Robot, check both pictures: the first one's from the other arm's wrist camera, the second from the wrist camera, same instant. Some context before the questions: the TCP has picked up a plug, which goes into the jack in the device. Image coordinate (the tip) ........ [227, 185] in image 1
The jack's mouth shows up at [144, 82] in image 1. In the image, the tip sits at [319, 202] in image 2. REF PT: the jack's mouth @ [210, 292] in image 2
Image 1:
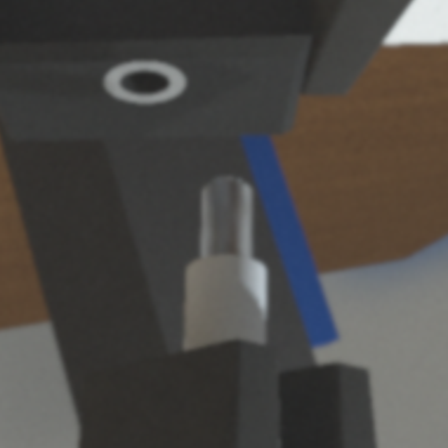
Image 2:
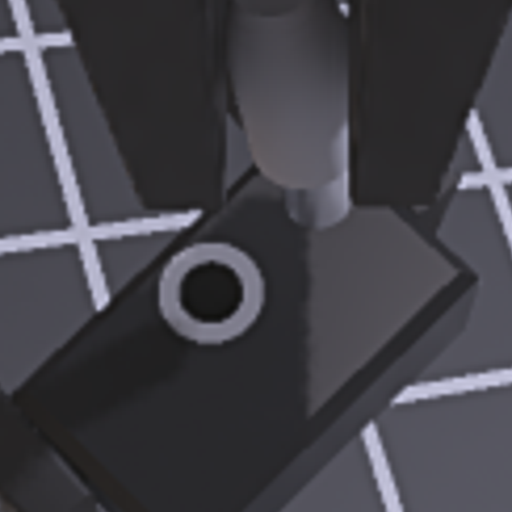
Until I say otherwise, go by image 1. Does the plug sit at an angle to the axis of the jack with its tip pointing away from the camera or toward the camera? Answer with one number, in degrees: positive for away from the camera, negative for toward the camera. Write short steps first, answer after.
If it were straight, the plug would be seen about 67° from end-on
It's seen about 60° from end-on
Its back end leans 67 - 60 = 7° toward the camera, so its tip points away from the camera
Answer: 7
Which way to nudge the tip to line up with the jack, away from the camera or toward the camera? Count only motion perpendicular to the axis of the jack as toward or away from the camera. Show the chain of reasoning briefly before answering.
Image 1: tip at [227, 185], jack at [144, 82]
Image 2: tip at [319, 202], jack at [210, 292]
Let g be the gap along the axis, d the offset away from image 1's camera, and s the offset to the right in image 1
s ≈ 9.4 mm
In image 1 it looks 11.5 mm out along the axis: 0.87 g + 0.49 d - 0.02 s = 11.5
In image 2 it looks 6.1 mm out along the axis: 0.35 g - 0.75 d + 0.56 s = 6.1
Solving: g = 11.1 mm, d = 4.1 mm
Answer: Toward
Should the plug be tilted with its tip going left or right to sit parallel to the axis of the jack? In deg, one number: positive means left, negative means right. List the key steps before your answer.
Tip at [227, 185]
10 mm back along its center line: [225, 263]
If it were straight, that would be at [228, 267]
The difference has a component of 3.2 px left
At about 8.95 px/mm, that's 3.2 / 8.95 = 0.4 mm
Its back end leans asin(0.4 / 10) = 2° that way, so its tip points right
Answer: 2
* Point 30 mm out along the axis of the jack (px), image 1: [143, 335]
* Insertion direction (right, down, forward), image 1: [0.01, -0.96, 0.27]
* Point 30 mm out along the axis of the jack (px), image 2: [191, 146]
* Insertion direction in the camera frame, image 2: [0.04, 0.18, 0.98]
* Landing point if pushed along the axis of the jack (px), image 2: [317, 252]
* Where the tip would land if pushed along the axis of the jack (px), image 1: [225, 98]
